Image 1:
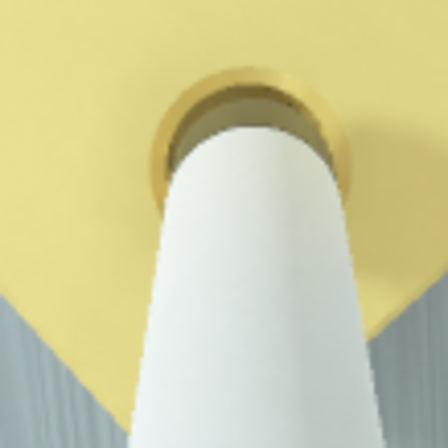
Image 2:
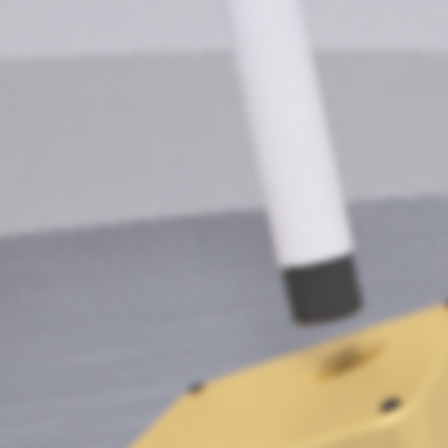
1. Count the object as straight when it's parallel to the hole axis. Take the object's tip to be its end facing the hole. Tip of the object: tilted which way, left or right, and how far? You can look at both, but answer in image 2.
12° to the left
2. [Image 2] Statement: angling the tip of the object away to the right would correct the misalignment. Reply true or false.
true
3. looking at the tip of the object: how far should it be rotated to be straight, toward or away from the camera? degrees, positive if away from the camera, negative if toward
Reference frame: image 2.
+2°
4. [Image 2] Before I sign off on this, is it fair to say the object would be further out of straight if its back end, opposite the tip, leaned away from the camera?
Yes
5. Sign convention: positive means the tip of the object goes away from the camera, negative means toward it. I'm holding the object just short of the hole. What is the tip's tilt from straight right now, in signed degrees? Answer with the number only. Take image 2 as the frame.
-2
